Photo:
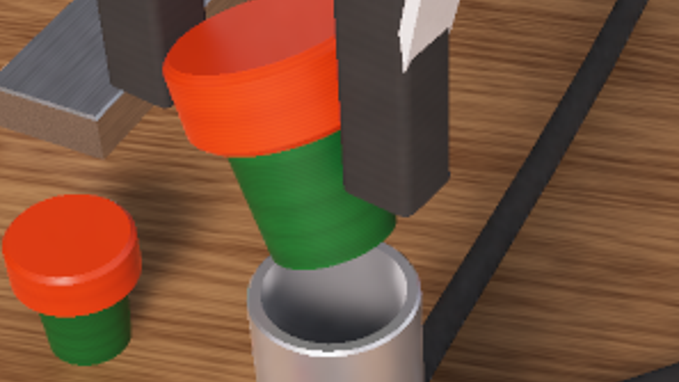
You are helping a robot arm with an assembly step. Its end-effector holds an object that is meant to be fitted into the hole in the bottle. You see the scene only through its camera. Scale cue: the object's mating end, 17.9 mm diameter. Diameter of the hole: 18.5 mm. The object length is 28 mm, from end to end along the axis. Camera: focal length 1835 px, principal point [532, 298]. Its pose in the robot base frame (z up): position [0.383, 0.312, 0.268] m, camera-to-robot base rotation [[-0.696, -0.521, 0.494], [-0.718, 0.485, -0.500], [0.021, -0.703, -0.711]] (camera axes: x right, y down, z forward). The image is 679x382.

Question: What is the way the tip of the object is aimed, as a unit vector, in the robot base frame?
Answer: [-0.36, -0.01, -0.93]

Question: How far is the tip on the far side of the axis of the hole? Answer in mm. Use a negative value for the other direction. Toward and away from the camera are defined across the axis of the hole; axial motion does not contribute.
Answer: 0.6

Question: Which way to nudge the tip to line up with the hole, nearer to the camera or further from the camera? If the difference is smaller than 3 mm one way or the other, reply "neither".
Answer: neither

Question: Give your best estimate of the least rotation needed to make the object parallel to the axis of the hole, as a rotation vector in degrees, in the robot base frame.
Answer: [1, -21, 0]

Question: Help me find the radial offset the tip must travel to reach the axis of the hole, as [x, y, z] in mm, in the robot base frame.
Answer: [-0.2, 0.8, 0.0]

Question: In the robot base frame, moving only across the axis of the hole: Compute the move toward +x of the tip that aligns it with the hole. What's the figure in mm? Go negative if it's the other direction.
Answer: -0.2

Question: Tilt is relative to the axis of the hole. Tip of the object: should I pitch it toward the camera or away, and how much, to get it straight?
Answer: Away, 17°

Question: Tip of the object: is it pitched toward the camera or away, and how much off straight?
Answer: Toward, 17°

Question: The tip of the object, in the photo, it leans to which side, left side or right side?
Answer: right

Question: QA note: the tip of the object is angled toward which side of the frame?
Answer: Right
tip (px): [333, 234]
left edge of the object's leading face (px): [270, 252]
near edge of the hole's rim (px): [337, 343]
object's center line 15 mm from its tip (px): [296, 127]
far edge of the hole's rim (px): [330, 240]
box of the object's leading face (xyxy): [270, 201, 397, 270]
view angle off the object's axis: 64°
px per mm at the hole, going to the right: 8.0
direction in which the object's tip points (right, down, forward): [0.24, 0.84, 0.49]
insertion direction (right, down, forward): [-0.02, 0.70, 0.71]
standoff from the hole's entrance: 9.0 mm
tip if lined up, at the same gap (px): [329, 238]
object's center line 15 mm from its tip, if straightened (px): [326, 141]
